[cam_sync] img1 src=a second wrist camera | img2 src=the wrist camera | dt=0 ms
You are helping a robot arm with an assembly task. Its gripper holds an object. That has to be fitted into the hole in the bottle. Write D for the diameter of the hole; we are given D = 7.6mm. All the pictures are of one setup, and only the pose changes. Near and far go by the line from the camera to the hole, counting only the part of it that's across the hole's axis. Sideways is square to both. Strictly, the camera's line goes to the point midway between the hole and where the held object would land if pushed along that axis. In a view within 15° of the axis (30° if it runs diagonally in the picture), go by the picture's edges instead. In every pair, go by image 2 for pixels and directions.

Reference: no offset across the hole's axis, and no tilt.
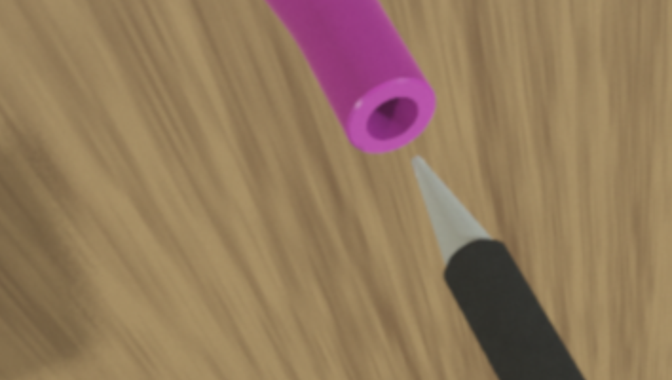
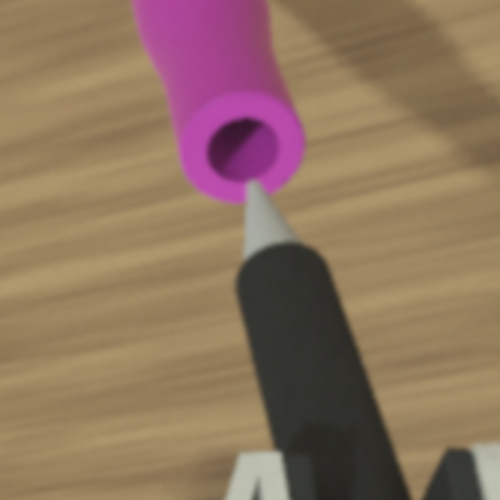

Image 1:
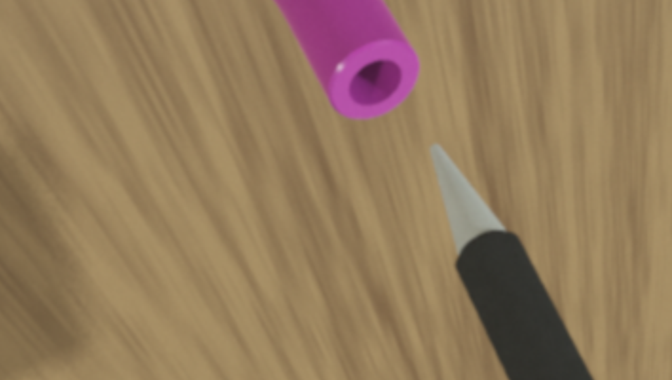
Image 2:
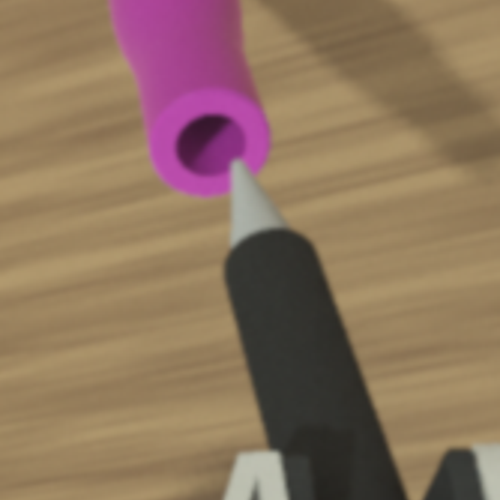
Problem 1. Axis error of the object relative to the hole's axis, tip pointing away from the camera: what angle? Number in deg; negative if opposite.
-3
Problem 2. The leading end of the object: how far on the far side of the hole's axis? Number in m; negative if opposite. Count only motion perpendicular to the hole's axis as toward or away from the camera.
-0.0032
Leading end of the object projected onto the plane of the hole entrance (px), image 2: (223, 113)

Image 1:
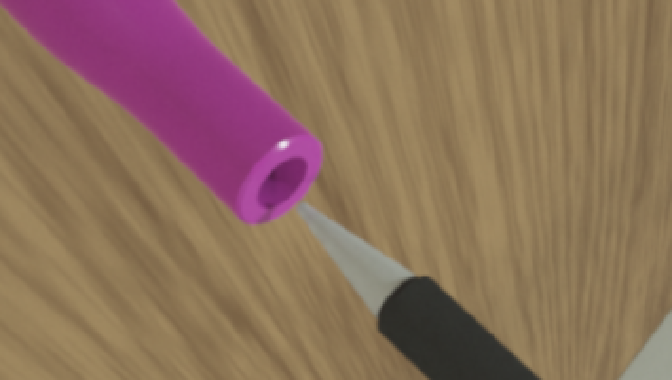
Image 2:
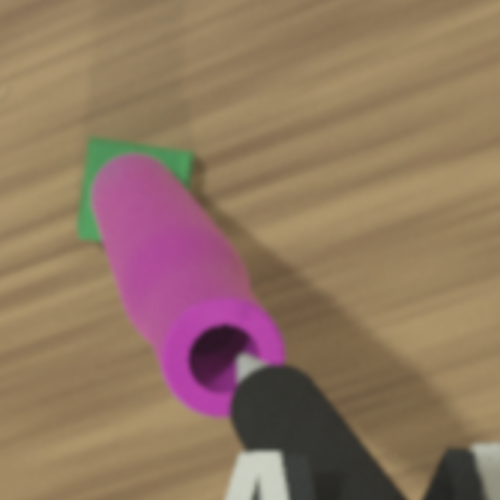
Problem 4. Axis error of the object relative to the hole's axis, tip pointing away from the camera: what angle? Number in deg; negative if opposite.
0
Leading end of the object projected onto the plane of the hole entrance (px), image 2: (240, 353)

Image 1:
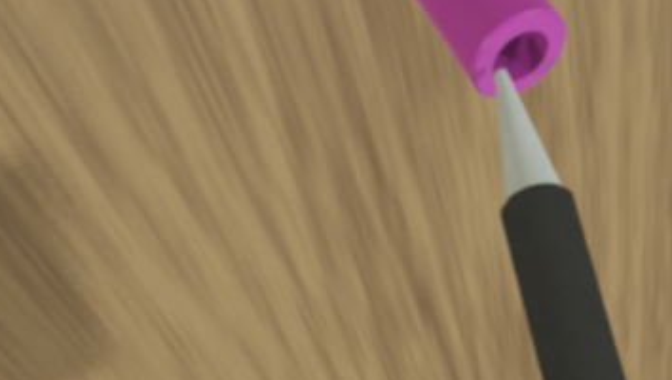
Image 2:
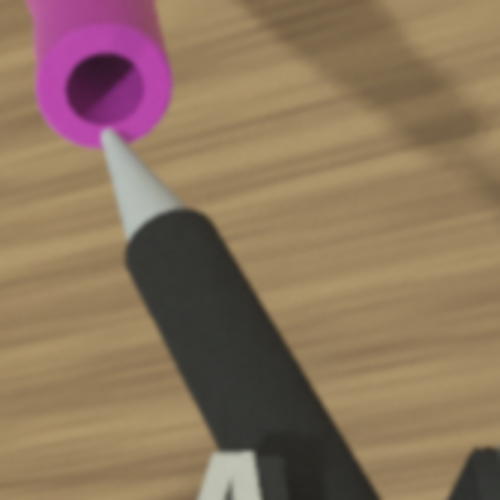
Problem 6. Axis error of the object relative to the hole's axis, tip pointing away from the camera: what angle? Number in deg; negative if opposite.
-11
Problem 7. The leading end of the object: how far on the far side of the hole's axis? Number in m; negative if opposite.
0.0039
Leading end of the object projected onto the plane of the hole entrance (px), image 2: (106, 126)

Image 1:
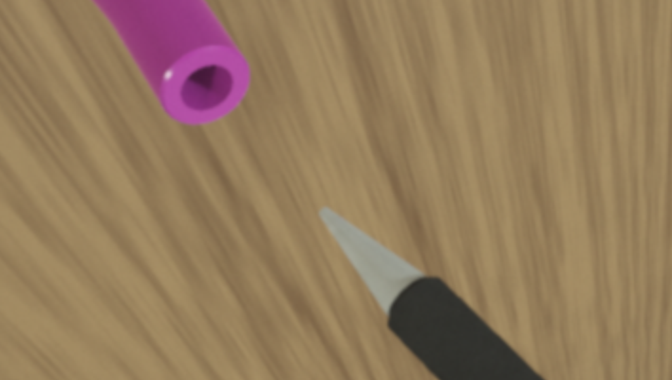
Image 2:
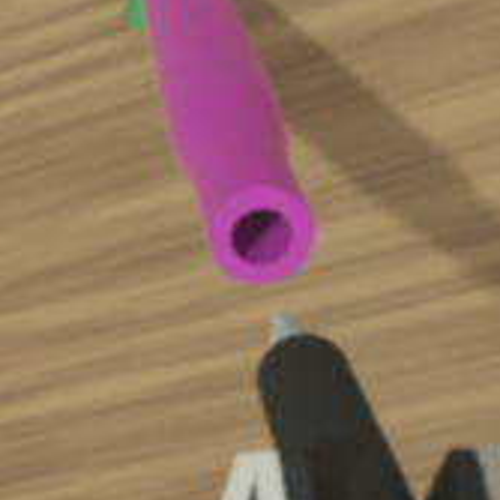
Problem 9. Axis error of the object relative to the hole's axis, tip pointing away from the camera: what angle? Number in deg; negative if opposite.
10
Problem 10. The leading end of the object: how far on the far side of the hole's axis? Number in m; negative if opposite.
-0.0037
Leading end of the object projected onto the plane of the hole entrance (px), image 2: (247, 212)

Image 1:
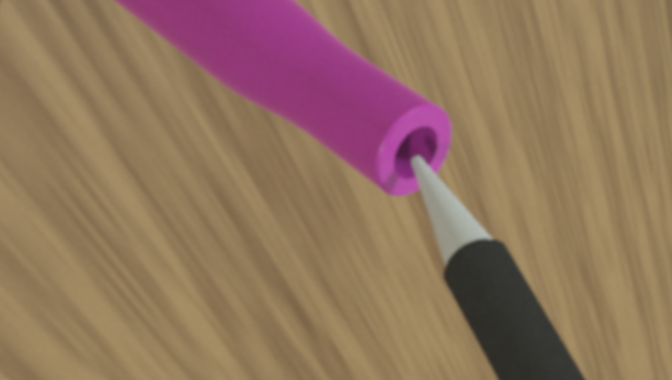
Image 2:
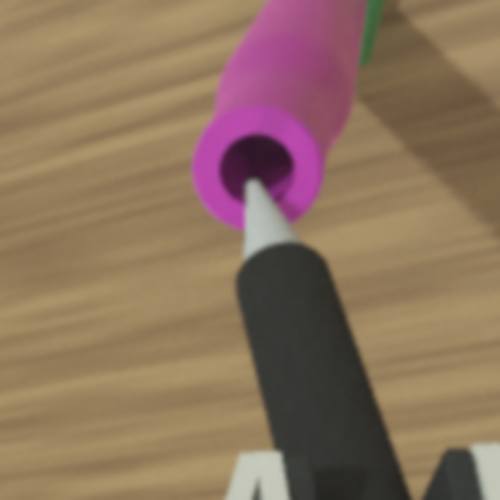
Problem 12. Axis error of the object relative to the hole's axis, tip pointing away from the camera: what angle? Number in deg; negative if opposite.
-10
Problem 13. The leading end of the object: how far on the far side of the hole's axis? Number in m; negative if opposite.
0.0012
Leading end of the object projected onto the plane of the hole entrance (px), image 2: (255, 182)
